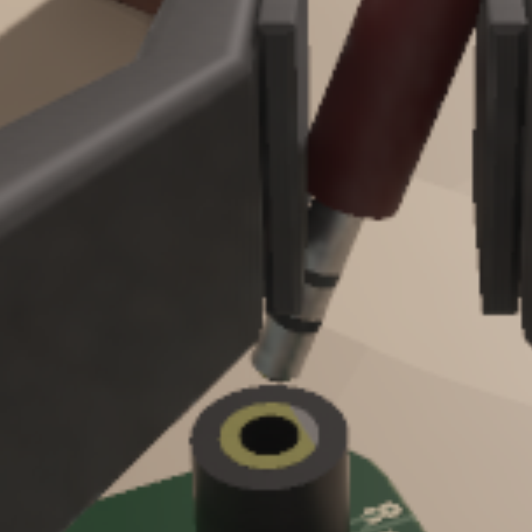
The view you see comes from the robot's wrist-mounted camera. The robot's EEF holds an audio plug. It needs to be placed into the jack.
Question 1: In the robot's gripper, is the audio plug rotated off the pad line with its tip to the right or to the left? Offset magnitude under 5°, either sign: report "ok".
Left
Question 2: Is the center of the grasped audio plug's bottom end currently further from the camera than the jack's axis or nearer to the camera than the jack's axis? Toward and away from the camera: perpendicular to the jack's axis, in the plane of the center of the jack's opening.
Nearer
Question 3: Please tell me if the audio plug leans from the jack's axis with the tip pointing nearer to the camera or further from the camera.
Nearer
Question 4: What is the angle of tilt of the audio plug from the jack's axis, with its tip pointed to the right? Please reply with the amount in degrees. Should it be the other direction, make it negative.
-21
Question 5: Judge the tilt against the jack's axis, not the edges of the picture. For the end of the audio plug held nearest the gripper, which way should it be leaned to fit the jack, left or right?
left
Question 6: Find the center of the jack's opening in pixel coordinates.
x=269, y=435
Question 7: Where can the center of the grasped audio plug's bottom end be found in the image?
x=272, y=371
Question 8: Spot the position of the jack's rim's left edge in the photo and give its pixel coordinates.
x=238, y=437
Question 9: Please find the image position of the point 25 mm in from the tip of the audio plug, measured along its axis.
x=408, y=36
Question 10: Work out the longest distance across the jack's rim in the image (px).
61 px
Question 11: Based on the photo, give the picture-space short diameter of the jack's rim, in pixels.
40 px
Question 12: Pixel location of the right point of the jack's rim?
x=300, y=434
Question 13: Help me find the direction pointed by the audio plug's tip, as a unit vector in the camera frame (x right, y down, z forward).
[-0.35, 0.86, 0.36]
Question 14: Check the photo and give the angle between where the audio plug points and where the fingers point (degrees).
94°
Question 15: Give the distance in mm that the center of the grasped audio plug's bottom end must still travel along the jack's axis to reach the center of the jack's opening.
7 mm
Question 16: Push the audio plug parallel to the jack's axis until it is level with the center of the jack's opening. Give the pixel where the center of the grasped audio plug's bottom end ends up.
x=275, y=449
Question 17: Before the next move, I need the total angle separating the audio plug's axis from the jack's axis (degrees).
22°
